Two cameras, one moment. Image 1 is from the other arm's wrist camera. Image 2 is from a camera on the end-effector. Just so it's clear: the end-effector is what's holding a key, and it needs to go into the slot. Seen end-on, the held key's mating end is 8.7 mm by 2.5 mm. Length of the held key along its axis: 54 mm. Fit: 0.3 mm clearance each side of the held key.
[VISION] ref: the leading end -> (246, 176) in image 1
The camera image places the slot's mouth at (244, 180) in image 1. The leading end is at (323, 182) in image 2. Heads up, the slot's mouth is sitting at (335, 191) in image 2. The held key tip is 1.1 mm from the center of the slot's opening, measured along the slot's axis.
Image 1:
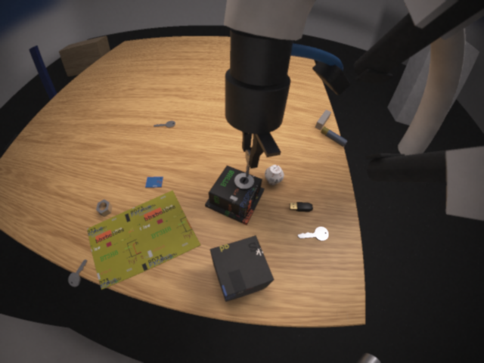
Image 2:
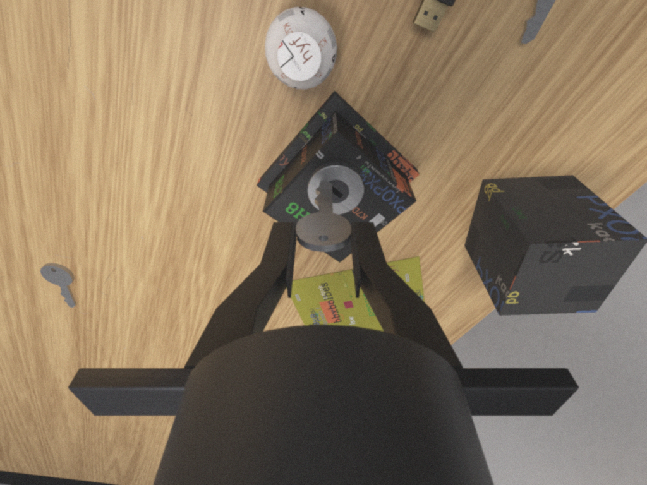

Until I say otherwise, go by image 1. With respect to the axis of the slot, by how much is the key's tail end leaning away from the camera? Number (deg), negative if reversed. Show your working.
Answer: If it were straight, the key would be seen about 38° from end-on
It's seen about 38° from end-on
Its tail end leans 38 - 38 = 0°
So: 0

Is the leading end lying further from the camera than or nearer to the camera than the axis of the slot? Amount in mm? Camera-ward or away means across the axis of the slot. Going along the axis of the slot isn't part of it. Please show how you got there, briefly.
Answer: Image 1: leading end at (246, 176), slot at (244, 180)
Image 2: leading end at (323, 182), slot at (335, 191)
Let g be the gap along the axis, d the offset away from image 1's camera, and s the offset to the right in image 1
s ≈ 3.2 mm
In image 1 it looks 7.4 mm out along the axis: 0.6 g + 0.8 d - 0.01 s = 7.4
In image 2 it looks -5.1 mm out along the axis: 0.52 g - 0.38 d - 0.77 s = -5.1
Solving: g = 1.1 mm, d = 8.5 mm
So: further, 8.5 mm

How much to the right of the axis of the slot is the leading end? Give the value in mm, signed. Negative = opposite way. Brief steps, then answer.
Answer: Leading end at (246, 176), slot at (244, 180)
Gap along the axis ≈ 1.1 mm
Pushed straight in, it lands at (246, 176)
Its miss has a component of 2.1 px to the right
Scale that way ≈ 0.64 px/mm
Offset = 2.1 / 0.64 = 3.3 mm
So: +3.3

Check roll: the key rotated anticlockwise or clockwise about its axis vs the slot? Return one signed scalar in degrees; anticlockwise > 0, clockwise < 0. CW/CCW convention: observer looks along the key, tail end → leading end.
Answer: +41
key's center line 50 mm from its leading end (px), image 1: (249, 154)
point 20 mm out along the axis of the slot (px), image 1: (245, 172)
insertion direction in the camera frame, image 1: [-0.02, 0.61, 0.79]
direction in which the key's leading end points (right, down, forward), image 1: [-0.02, 0.61, 0.79]
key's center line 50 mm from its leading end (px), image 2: (323, 243)
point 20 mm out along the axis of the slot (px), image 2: (336, 212)
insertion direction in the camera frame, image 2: [0.00, -0.64, 0.77]
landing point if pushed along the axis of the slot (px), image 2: (323, 181)

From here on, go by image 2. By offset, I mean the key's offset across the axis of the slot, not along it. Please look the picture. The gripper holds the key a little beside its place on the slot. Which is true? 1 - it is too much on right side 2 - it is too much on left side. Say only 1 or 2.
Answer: 2

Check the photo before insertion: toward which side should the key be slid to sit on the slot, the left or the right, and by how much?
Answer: The right, 6.4 mm
